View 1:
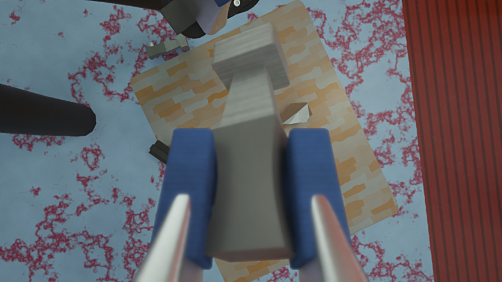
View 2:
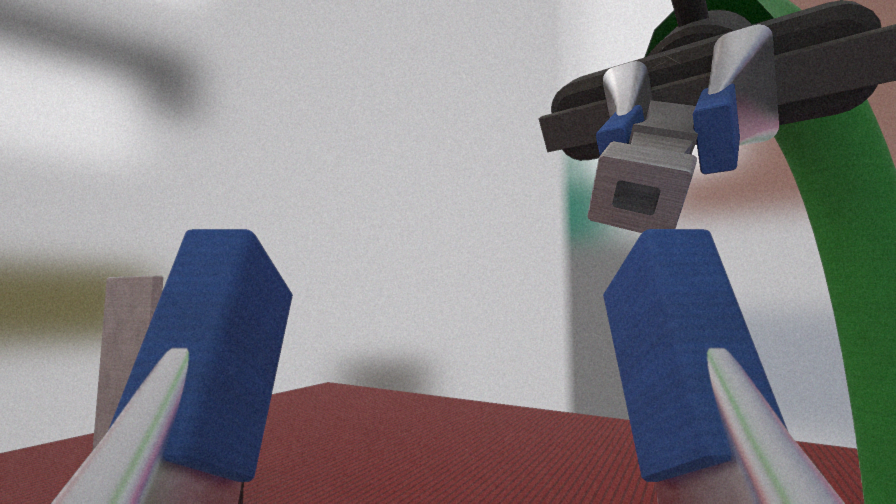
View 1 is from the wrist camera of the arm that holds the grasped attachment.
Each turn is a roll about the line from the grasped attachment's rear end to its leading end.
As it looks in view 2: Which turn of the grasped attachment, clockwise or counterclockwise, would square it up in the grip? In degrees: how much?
22 degrees counterclockwise

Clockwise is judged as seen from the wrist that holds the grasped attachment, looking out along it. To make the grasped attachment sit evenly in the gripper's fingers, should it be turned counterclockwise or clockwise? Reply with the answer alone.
Clockwise

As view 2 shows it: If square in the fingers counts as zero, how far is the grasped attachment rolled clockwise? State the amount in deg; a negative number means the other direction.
22

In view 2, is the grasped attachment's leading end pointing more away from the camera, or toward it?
Toward
